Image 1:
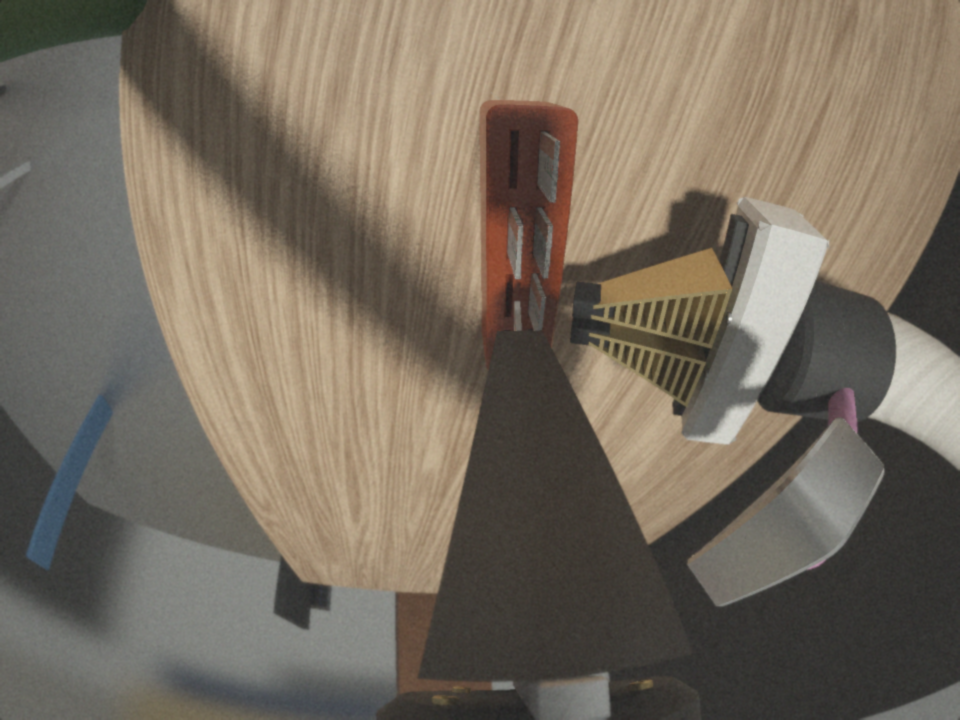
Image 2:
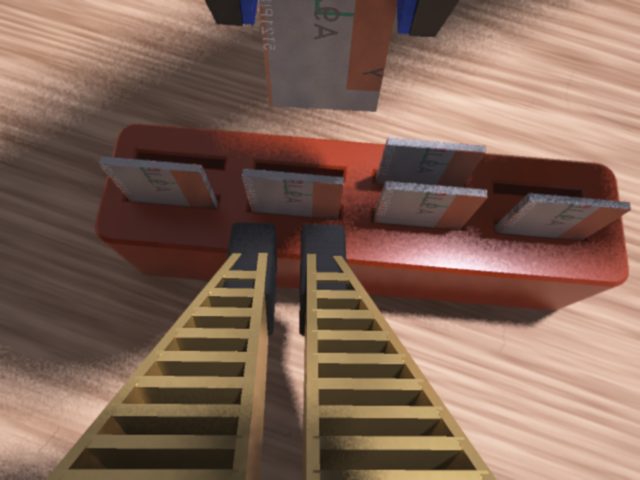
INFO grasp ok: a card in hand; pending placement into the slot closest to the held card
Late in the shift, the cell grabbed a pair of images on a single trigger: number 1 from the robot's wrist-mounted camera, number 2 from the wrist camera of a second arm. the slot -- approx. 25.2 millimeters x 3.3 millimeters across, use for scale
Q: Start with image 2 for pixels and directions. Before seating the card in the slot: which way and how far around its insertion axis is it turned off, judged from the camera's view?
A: counterclockwise 2°
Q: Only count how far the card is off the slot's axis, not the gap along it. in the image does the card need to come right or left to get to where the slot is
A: left
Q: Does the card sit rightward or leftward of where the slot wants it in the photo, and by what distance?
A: Rightward, 5.7 mm
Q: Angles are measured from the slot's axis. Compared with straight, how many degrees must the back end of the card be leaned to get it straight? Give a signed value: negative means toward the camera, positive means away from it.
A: -7°
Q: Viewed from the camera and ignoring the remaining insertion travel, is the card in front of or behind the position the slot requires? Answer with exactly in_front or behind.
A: behind
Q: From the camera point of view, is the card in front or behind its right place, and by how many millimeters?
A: Behind, 0.8 mm
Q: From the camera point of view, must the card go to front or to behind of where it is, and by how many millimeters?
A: To front, 0.8 mm
